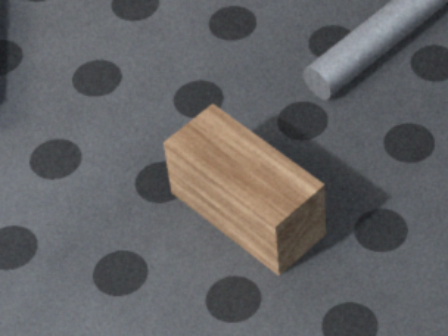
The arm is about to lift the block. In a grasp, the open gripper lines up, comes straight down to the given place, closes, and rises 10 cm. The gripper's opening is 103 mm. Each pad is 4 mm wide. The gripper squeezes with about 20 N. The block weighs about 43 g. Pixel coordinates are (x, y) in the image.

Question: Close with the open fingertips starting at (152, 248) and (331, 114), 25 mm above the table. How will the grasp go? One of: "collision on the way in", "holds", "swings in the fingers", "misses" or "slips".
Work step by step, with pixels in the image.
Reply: Way in: clear.
The fingers overlap it by 10 mm from their tips.
Width at the pads: 29 mm
Once gripped, the pads press on it head-on.
Weight: about 43 g
Center of mass: (245, 188), 1 mm horizontally from the middle of where it's gripped
The pads can hold that.
Answer: holds
